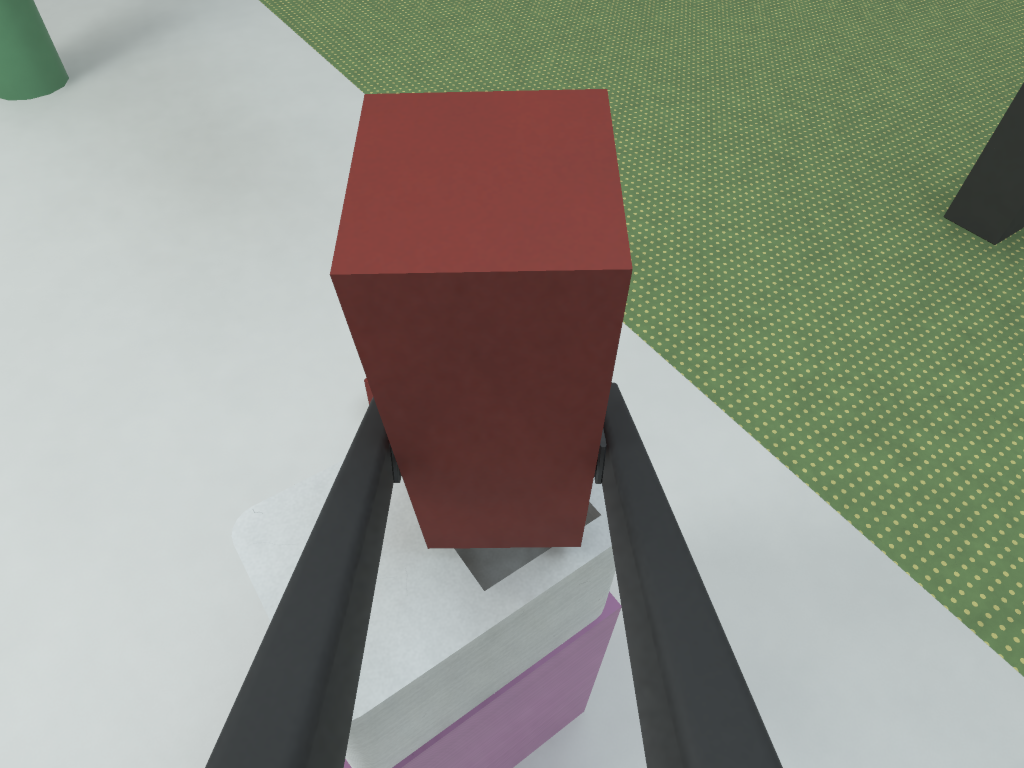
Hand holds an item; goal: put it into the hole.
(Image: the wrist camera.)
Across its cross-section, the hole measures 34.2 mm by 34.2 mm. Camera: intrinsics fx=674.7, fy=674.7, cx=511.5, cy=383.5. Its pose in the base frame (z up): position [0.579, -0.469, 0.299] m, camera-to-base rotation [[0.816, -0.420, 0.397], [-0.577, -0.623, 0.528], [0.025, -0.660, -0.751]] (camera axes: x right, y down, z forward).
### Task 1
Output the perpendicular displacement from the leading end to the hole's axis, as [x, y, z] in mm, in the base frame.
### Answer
[0.0, 0.0, 0.0]

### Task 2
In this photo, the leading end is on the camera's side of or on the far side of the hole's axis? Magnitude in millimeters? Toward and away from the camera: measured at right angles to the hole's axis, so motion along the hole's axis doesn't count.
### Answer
0.0 mm

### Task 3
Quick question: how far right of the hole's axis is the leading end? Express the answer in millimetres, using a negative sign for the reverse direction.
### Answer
0.0

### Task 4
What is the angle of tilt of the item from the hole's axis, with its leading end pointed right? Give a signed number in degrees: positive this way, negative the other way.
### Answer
2

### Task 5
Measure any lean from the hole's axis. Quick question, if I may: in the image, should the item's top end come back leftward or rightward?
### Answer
It should come back 2° rightward.

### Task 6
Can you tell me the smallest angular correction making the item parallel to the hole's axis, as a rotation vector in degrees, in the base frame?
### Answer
[-5, 7, 0]

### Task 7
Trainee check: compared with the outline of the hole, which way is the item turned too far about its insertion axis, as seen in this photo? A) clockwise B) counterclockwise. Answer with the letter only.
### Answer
A

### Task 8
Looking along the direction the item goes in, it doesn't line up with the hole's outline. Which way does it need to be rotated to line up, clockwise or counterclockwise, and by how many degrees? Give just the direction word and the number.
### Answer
counterclockwise 35

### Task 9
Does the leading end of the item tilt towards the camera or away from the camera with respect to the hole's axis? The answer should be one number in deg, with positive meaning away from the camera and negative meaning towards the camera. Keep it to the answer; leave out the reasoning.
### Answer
8
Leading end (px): [504, 478]
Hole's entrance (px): [503, 499]
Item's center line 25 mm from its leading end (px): [500, 424]
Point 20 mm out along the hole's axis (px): [505, 451]
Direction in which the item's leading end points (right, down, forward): [0.02, 0.55, 0.83]
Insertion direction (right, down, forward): [-0.03, 0.66, 0.75]

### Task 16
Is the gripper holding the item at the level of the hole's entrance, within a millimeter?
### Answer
No
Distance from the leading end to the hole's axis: 0.0 mm
